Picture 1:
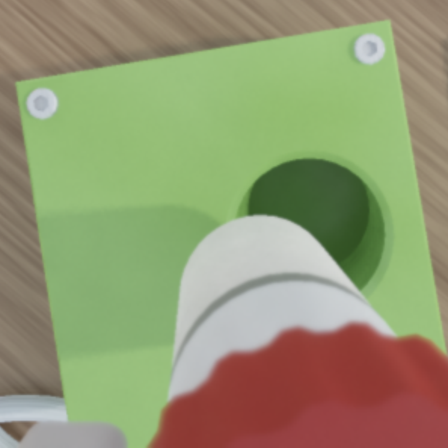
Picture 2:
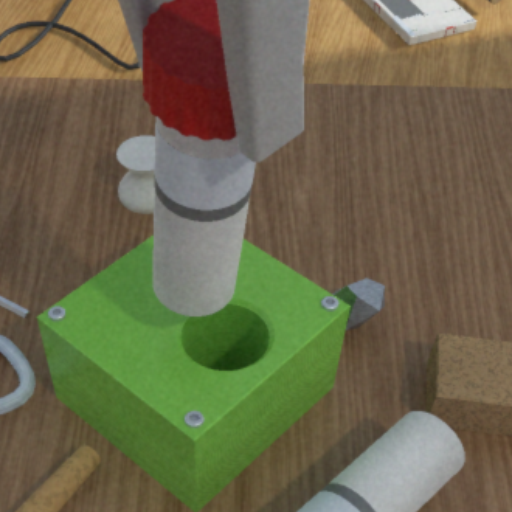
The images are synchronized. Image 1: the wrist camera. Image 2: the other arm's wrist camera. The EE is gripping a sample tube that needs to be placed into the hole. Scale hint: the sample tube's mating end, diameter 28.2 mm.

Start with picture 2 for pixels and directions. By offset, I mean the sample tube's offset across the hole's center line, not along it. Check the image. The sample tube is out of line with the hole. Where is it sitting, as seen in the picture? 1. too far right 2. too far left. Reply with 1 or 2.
2

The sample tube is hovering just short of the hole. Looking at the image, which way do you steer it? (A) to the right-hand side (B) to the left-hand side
A

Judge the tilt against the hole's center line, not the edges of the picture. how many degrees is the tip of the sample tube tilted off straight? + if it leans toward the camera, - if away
-7°

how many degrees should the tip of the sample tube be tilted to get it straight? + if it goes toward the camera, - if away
+7°

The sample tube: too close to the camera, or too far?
Too far

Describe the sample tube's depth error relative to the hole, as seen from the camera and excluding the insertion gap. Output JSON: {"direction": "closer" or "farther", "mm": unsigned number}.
{"direction": "farther", "mm": 3.2}
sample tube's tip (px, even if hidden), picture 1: (258, 292)
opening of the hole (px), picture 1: (309, 235)
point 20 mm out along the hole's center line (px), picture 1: (309, 253)
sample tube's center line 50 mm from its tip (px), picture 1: (291, 402)
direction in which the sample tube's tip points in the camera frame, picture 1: [-0.14, 0.01, 0.99]
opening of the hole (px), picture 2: (225, 333)
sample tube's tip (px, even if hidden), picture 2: (193, 284)
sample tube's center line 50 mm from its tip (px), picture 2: (203, 174)
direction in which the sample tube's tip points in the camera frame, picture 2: [-0.06, 0.45, 0.89]
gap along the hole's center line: 21.0 mm
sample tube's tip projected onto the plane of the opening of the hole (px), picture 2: (194, 326)
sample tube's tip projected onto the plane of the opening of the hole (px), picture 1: (264, 268)
